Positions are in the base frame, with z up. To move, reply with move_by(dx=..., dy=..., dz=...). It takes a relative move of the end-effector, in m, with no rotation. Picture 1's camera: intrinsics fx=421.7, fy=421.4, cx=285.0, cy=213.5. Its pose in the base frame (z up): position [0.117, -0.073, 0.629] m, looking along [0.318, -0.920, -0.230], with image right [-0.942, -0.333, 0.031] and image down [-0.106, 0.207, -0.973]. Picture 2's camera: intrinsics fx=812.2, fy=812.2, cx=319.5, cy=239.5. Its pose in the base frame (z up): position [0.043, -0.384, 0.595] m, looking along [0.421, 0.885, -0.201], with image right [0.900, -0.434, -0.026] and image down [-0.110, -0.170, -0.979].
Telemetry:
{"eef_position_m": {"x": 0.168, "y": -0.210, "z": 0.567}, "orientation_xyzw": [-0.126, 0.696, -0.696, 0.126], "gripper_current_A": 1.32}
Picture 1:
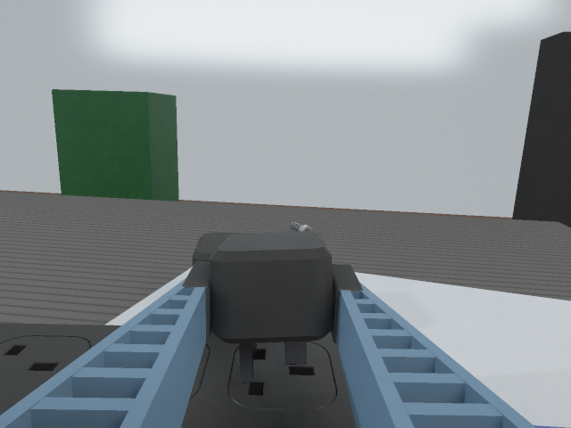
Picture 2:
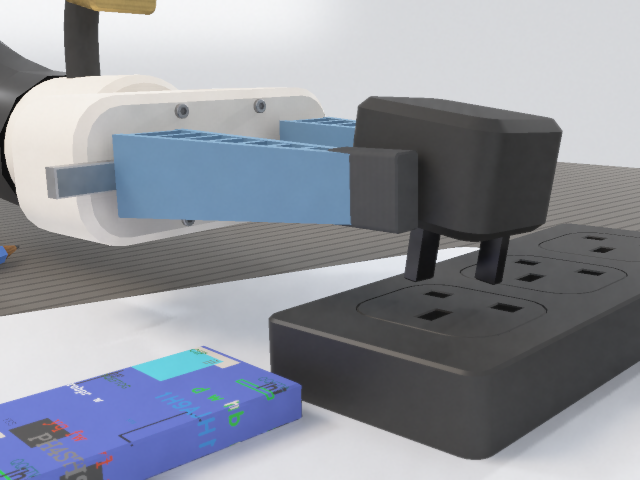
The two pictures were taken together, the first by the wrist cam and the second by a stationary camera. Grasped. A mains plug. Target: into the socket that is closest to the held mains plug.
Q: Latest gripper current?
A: 1.32 A

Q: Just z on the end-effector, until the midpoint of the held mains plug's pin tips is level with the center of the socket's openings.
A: move_by(dx=0.000, dy=0.000, dz=-0.007)
